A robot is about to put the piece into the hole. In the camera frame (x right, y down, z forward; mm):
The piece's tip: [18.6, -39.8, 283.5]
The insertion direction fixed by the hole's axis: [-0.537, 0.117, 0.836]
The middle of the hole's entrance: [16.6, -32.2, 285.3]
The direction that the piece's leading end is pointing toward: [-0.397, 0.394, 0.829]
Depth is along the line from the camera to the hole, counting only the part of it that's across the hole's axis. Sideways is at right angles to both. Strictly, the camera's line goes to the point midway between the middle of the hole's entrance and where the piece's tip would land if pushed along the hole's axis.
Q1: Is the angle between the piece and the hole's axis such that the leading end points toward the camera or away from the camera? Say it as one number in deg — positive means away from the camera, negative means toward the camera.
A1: 0
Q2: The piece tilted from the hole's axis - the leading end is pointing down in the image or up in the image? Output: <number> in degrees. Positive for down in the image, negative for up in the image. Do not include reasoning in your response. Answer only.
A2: +18
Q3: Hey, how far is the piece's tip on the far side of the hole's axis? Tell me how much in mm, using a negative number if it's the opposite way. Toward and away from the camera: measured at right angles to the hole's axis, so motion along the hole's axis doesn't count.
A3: +3
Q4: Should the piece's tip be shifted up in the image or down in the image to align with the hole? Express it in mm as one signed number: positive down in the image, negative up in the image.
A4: +7
